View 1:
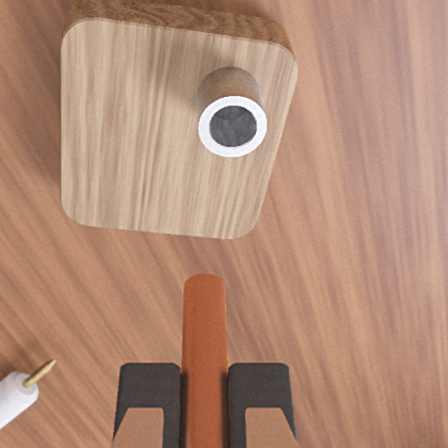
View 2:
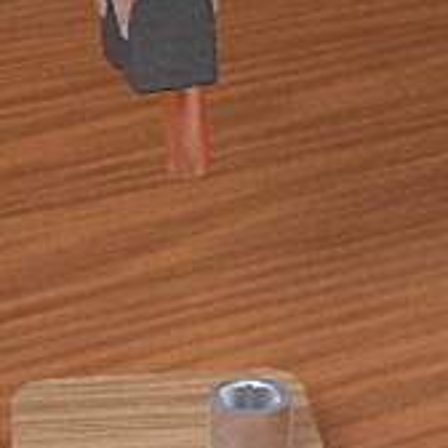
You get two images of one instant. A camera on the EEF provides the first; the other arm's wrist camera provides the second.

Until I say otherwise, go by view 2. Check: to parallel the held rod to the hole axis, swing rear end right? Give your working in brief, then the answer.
Tip at (189, 171)
10 mm back along its center line: (184, 104)
If it were straight, that would be at (188, 104)
The difference has a component of 3.9 px left
At about 7.11 px/mm, that's 3.9 / 7.11 = 0.5 mm
Its rear end leans asin(0.5 / 10) = 3° that way, so its tip points right
Answer: Yes
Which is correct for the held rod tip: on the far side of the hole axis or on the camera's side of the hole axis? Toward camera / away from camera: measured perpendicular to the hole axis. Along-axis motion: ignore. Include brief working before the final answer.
View 2: tip at (189, 171), hole at (249, 395)
View 1: tip at (204, 287), hole at (232, 127)
Let g be the gap along the axis, d the offset away from view 2's camera, and s the offset to the right in view 2
s ≈ -8.2 mm
In view 2 it looks 31.9 mm out along the axis: 0.89 g + 0.45 d + 0.01 s = 31.9
In view 1 it looks -7.3 mm across the axis (right is positive): -0.92 d + 0.39 s = -7.3
Solving: g = 33.7 mm, d = 4.5 mm
Answer: Far side
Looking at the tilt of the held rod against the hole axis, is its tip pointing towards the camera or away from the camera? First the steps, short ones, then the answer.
Tip at (189, 171)
10 mm back along its center line: (184, 104)
If it were straight, that would be at (188, 104)
The difference has a component of 0.6 px away from the camera
At about 2.17 px/mm, that's 0.6 / 2.17 = 0.3 mm
Its rear end leans asin(0.3 / 10) = 2° that way, so its tip points towards the camera
Answer: Towards
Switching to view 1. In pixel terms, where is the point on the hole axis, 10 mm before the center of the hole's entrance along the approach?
(236, 159)
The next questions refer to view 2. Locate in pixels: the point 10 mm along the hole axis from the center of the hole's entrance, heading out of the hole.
(248, 333)
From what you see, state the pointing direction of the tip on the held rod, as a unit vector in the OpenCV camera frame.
[0.10, 0.94, 0.34]
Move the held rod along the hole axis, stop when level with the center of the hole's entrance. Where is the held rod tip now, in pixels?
(193, 382)
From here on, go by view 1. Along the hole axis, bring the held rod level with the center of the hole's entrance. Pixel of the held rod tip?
(197, 160)
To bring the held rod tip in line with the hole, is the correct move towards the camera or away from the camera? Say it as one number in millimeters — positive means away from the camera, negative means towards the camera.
-6.1
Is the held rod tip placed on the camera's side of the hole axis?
No
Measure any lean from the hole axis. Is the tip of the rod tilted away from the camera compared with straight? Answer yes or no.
no
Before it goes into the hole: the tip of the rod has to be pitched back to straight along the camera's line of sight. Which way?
Away from the lens
